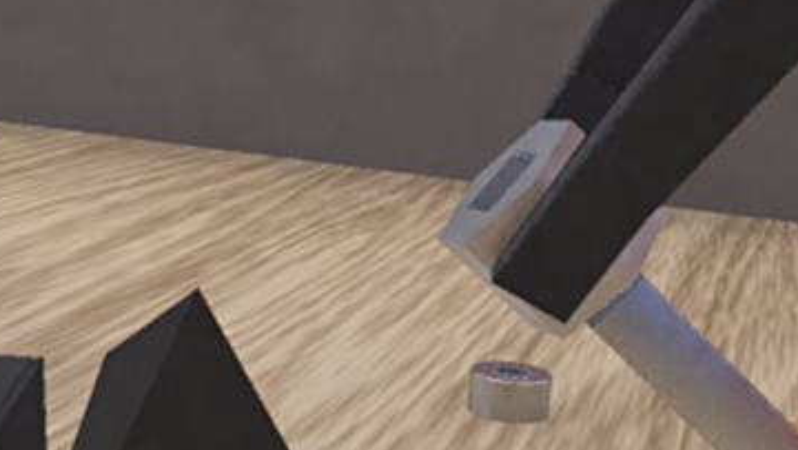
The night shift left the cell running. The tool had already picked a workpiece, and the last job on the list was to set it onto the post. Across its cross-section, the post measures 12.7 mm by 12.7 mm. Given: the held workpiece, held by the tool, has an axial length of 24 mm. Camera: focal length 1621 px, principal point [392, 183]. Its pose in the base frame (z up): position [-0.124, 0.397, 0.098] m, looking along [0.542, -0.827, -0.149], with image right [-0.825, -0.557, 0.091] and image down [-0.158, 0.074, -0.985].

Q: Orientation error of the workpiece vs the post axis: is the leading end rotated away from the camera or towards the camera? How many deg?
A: away, 2 degrees
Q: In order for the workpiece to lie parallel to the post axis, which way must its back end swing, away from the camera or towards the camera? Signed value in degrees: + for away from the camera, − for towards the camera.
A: 2
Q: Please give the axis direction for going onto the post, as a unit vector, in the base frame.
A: [-0.60, -0.48, -0.64]
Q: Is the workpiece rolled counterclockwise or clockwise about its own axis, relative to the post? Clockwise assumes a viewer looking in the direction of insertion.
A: counterclockwise
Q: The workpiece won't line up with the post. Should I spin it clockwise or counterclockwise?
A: Spin it 11° clockwise.
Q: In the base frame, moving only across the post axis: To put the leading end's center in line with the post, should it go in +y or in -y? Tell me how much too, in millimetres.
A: -y, 1.8 mm
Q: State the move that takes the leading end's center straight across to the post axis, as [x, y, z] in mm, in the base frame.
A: [2.5, -1.8, -1.0]
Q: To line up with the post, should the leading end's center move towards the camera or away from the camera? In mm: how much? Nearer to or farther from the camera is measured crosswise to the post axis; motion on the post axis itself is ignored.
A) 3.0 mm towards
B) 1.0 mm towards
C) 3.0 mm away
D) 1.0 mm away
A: C
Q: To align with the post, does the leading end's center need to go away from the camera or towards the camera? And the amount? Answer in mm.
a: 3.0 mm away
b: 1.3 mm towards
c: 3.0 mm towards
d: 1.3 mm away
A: a
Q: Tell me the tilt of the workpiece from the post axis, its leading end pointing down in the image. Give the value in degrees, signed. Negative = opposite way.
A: -1
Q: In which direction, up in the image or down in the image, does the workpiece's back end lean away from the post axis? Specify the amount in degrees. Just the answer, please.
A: down, 1 degree
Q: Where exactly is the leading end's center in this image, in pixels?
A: [599, 273]
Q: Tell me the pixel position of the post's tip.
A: [610, 294]
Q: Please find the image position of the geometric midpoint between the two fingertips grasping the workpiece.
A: [524, 253]
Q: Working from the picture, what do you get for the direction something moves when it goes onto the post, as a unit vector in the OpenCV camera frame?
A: [0.70, 0.69, 0.17]
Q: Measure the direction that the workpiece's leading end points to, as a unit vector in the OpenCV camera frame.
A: [0.72, 0.67, 0.20]
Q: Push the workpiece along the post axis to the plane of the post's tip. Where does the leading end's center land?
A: [619, 293]
